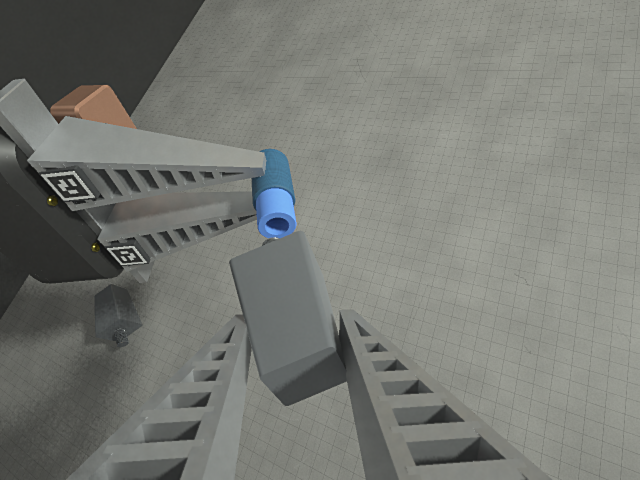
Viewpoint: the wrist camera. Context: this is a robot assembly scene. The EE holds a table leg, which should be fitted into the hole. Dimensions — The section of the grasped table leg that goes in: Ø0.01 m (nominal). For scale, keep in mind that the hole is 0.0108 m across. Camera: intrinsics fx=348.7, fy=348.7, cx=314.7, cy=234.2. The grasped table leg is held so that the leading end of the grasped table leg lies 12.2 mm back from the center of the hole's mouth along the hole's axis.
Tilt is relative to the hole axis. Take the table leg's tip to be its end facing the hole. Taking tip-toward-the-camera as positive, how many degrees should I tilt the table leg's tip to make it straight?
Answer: 7 degrees
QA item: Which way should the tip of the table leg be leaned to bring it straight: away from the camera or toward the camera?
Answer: The tip should be leaned 7° toward the camera.
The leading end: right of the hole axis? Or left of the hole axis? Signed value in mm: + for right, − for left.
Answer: -2.8
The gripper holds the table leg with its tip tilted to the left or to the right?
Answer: The tip is tilted to the left.
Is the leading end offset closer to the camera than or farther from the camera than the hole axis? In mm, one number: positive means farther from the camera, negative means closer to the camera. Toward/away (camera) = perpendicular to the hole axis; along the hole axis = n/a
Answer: -0.8
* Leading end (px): (272, 245)
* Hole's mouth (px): (277, 226)
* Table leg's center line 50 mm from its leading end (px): (299, 346)
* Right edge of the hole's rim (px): (289, 225)
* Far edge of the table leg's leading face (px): (274, 254)
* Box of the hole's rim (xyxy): [264, 217, 289, 234]
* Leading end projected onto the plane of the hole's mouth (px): (270, 225)
